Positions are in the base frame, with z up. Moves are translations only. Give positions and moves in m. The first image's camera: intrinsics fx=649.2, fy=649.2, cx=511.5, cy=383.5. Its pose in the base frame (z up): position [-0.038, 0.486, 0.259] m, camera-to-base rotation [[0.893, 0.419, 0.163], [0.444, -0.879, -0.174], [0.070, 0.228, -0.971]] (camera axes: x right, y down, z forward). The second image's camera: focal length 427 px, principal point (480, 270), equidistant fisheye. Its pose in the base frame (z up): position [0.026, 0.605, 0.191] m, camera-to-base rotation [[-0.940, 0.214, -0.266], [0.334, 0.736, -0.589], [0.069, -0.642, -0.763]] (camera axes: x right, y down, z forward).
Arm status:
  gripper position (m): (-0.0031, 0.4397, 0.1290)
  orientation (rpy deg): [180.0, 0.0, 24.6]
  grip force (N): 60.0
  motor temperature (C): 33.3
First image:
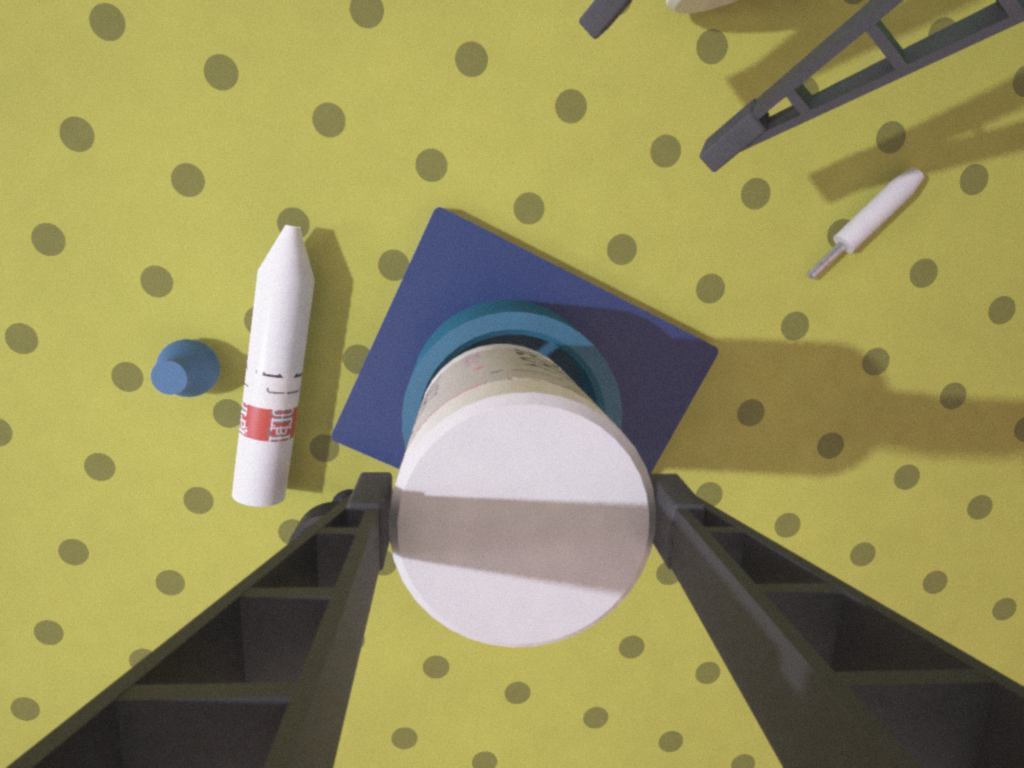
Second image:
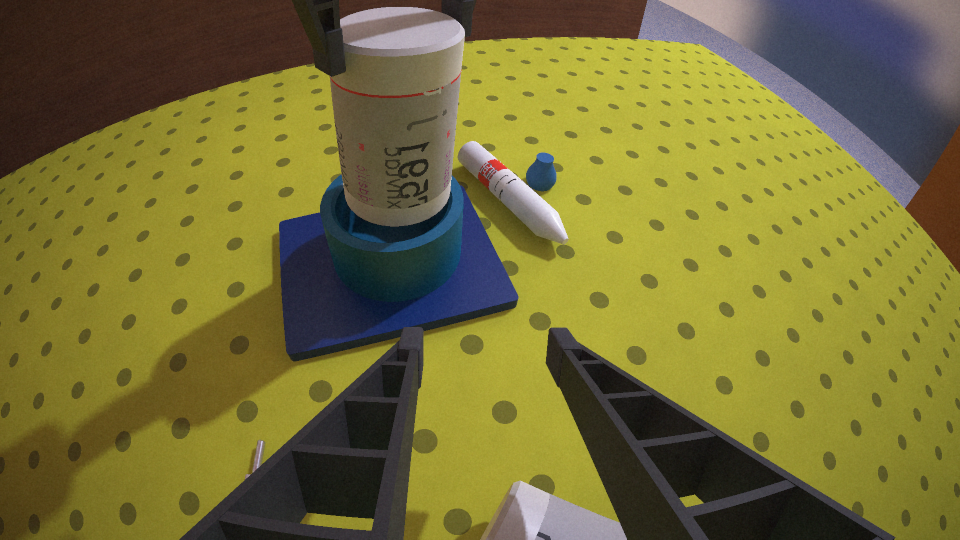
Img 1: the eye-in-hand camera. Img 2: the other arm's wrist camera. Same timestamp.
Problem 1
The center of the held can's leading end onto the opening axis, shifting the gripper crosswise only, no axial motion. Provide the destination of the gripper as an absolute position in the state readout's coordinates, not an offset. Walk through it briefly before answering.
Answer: Now at (-0.0031, 0.4397, 0.1290)
Move by (0.0040, 0.0017, 0.0000)
x: -0.0031 + 0.0040 = 0.0009
y: 0.4397 + 0.0017 = 0.4414
z: 0.1290 + 0.0000 = 0.1290
=> (0.0009, 0.4414, 0.1290)
